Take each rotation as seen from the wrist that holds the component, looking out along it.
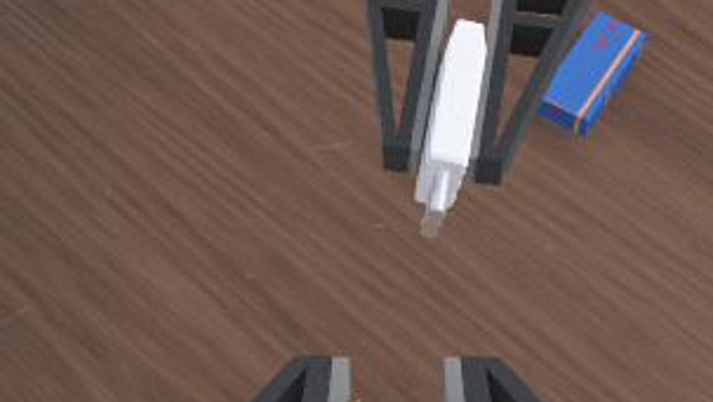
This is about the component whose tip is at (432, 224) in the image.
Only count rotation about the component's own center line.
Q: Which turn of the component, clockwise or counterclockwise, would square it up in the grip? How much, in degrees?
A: clockwise, 7.5 degrees
